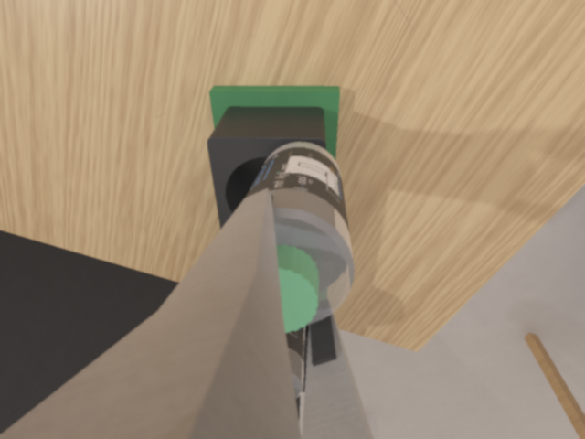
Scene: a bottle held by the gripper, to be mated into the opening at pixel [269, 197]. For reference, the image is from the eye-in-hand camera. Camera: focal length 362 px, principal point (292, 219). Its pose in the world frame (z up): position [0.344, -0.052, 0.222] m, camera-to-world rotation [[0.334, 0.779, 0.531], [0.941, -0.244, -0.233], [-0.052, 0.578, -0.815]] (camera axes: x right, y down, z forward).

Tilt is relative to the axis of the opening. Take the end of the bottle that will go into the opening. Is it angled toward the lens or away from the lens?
Away from the lens
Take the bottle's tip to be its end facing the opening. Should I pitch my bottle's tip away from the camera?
No.
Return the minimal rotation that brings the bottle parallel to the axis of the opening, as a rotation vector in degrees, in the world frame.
[2, 11, 0]
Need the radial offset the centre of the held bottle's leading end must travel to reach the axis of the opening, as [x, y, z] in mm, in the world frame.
[7.0, -20.3, 0.0]
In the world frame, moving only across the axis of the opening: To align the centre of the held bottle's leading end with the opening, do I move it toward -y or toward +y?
-y
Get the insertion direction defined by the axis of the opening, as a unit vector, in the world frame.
[0.00, 0.00, -1.00]
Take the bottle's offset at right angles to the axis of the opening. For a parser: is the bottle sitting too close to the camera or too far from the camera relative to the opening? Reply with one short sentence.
It is too close to the camera.
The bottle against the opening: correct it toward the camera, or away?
away
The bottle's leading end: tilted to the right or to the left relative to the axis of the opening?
right
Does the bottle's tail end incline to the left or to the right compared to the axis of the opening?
left
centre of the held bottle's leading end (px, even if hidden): (301, 181)
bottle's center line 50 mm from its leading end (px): (293, 223)
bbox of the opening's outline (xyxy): [225, 157, 313, 232]
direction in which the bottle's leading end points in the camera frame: [0.08, -0.41, 0.91]
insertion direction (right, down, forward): [0.05, -0.58, 0.81]
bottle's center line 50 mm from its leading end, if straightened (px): (296, 244)
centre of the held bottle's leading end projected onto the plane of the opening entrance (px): (301, 176)
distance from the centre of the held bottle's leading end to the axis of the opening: 21.5 mm
